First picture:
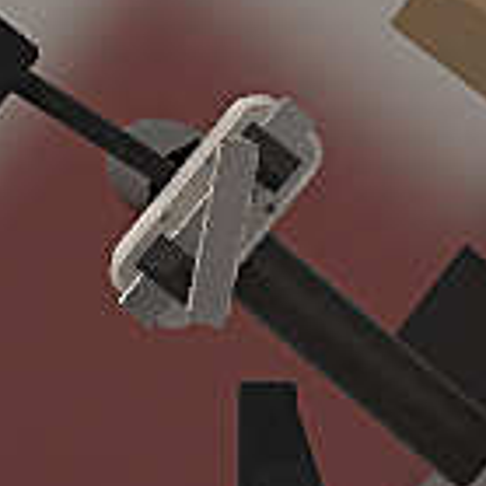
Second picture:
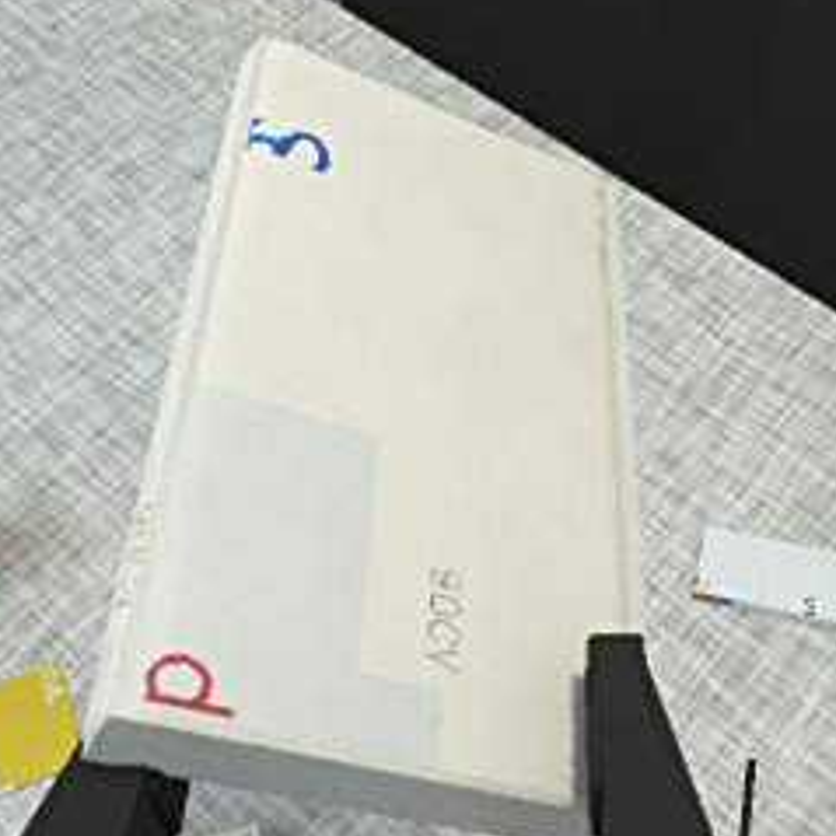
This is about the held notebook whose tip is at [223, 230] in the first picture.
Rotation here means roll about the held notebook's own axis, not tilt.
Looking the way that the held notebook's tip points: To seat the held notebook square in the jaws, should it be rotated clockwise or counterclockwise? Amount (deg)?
28° counterclockwise

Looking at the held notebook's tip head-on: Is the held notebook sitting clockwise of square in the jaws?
no

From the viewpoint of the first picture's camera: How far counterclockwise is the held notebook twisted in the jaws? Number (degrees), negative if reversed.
+28

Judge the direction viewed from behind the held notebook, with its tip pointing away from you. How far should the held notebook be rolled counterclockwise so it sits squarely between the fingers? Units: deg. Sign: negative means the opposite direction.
+28
